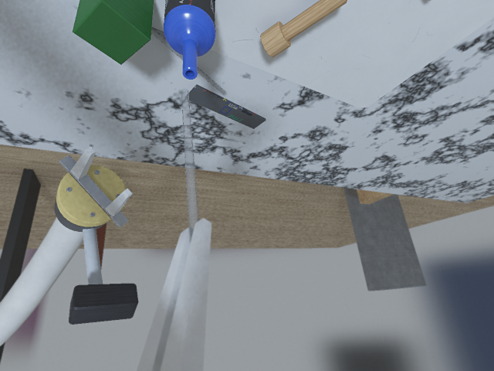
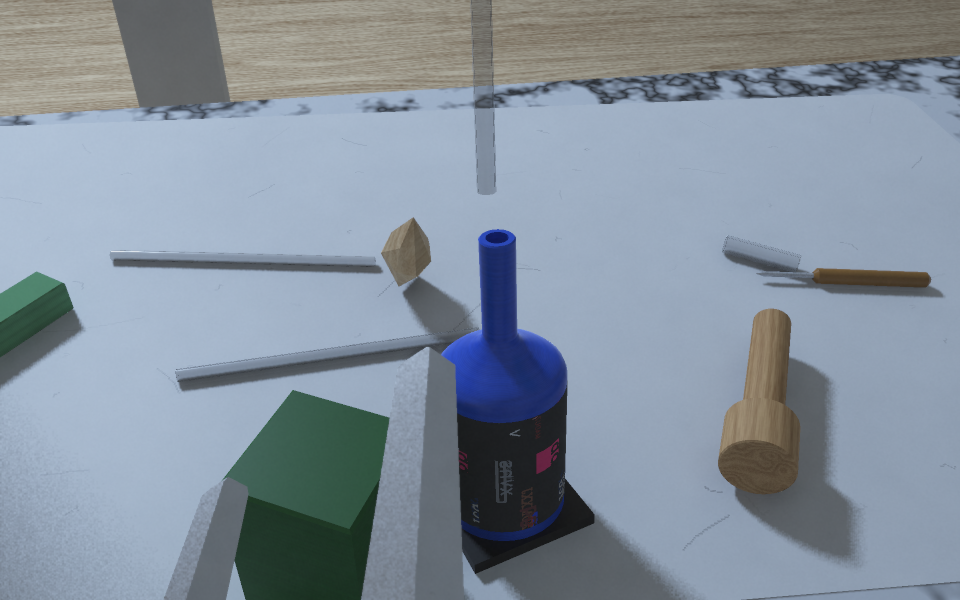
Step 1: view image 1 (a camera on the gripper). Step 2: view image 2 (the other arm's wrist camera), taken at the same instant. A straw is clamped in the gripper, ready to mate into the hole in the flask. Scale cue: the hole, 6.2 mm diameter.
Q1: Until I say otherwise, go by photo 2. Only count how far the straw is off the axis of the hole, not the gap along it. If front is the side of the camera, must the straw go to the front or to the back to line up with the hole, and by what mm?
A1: To the back, 3.1 mm.

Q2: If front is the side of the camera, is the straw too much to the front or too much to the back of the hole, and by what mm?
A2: Too much to the front, 3.1 mm.

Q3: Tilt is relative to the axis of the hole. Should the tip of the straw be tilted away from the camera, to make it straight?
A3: Yes

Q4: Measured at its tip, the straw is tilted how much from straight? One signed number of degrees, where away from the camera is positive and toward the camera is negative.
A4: -7°

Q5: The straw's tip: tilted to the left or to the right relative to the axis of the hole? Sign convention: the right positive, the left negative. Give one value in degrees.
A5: 0

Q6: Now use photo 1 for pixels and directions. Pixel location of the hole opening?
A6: [190, 74]

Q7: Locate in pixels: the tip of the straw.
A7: [184, 91]

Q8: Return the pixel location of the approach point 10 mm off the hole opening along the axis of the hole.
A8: [189, 84]

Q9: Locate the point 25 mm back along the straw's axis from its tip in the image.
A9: [186, 117]

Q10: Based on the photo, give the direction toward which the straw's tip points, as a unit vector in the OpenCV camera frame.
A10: [-0.17, -0.82, 0.55]

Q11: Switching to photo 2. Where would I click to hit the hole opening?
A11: [497, 237]

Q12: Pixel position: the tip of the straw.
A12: [486, 191]

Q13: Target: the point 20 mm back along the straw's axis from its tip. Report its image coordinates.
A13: [484, 112]

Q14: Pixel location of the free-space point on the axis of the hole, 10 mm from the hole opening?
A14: [496, 203]

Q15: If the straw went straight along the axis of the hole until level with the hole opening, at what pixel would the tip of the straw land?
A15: [488, 243]

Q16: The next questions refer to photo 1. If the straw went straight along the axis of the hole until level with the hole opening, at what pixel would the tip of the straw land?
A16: [185, 75]
